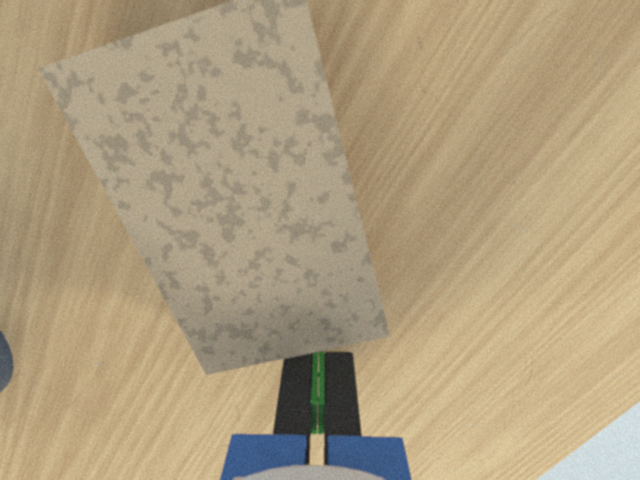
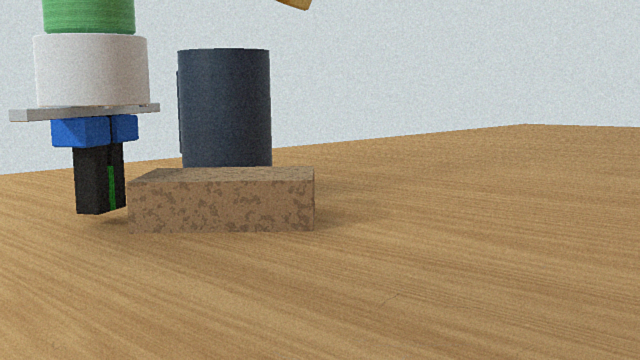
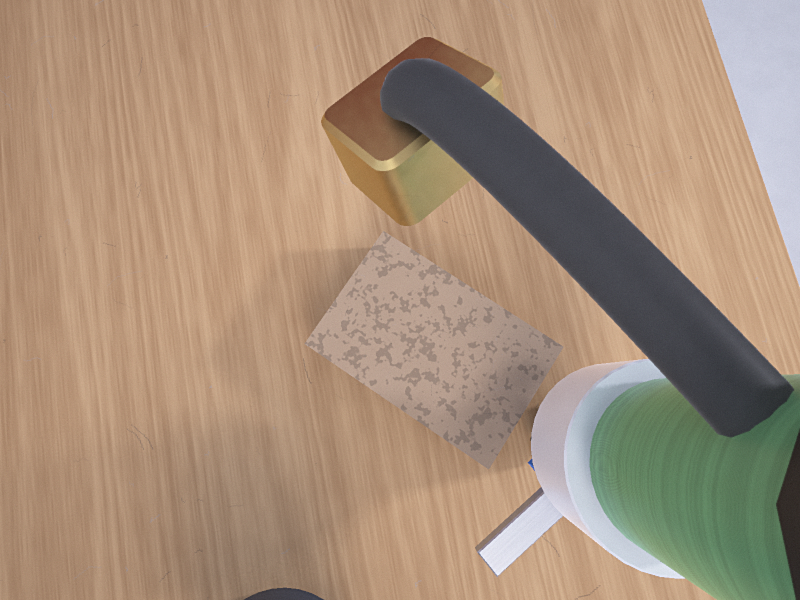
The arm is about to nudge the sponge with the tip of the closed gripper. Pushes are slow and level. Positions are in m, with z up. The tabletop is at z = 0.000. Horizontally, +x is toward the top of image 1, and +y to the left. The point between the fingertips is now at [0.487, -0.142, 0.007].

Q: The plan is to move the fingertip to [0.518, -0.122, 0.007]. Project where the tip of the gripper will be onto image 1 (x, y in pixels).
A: [260, 299]

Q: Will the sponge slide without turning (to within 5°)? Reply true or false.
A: false

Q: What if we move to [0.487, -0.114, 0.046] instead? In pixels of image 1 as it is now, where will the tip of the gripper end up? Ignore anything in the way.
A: [220, 459]

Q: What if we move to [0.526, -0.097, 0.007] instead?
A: [188, 279]
